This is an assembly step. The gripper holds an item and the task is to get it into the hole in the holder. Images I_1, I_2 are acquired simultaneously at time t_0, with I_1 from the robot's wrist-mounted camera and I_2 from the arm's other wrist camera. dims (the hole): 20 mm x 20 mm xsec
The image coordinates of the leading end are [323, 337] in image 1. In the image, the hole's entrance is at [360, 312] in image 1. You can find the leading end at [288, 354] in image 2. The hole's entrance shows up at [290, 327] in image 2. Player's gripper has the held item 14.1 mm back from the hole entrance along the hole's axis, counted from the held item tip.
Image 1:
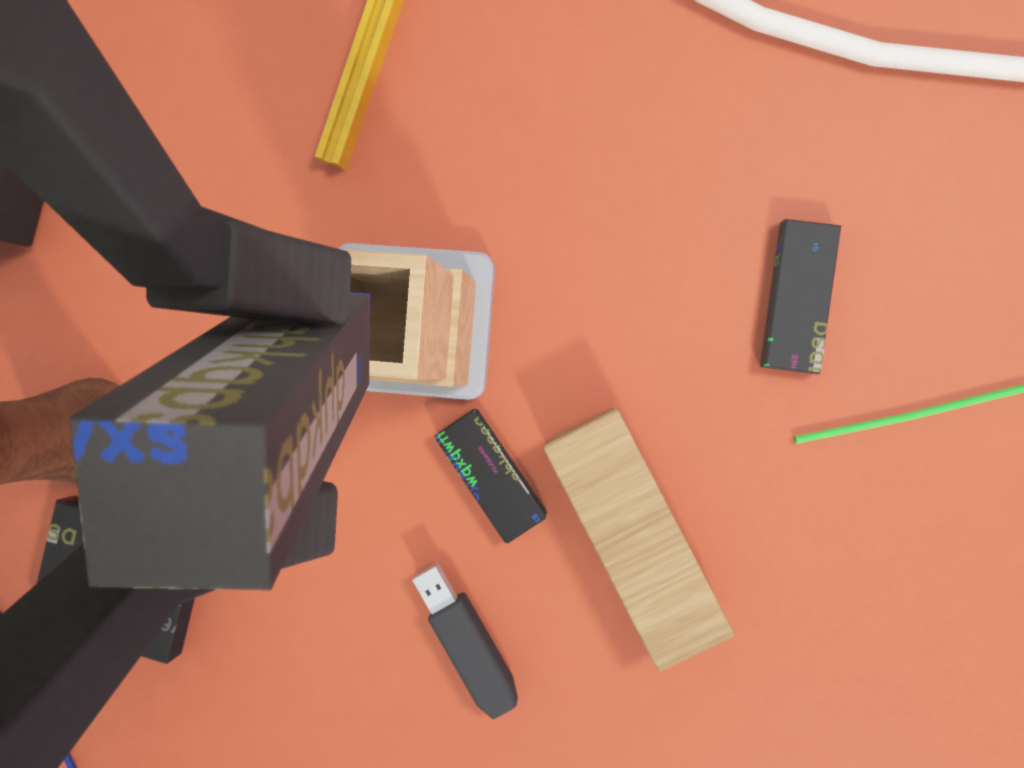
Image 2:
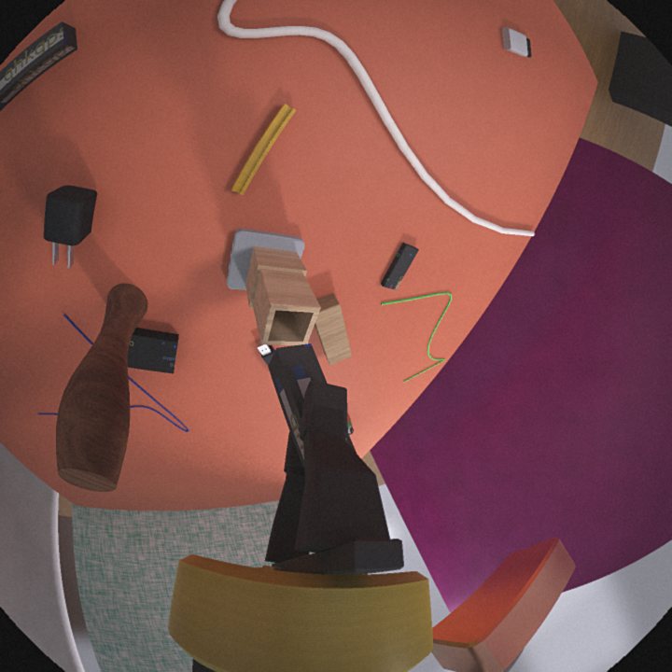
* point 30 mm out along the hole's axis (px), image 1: [309, 298]
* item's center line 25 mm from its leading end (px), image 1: [292, 372]
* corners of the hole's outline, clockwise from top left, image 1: [317, 262], [410, 268], [402, 363], [310, 356]
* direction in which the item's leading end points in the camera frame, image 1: [-0.05, -0.28, 0.96]
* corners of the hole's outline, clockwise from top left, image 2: [275, 310], [313, 312], [303, 341], [267, 341]
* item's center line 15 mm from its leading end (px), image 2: [298, 382]
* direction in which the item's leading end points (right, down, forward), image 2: [-0.38, -0.83, 0.41]
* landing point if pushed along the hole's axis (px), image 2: [282, 335]
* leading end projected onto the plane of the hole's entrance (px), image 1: [345, 340]
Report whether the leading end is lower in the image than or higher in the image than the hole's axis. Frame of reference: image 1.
lower
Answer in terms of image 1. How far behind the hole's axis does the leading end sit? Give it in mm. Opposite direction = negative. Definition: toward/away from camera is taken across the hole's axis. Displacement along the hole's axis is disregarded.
2
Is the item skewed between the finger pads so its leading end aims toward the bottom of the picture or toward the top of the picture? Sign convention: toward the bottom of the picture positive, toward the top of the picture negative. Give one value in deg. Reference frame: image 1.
-15
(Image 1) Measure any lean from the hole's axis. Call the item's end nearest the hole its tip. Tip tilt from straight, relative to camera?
11° away from the camera.
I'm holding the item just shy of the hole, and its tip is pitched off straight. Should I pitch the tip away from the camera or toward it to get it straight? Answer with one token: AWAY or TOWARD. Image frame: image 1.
TOWARD
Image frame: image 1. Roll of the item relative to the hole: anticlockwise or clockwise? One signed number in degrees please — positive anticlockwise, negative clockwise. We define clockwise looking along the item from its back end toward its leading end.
1
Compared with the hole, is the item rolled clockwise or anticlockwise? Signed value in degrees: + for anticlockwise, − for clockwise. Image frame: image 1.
1
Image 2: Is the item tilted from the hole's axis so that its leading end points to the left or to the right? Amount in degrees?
1 deg left
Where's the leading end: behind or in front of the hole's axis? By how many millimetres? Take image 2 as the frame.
4 mm behind
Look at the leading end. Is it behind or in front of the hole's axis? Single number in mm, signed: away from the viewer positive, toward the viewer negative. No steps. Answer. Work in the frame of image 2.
4
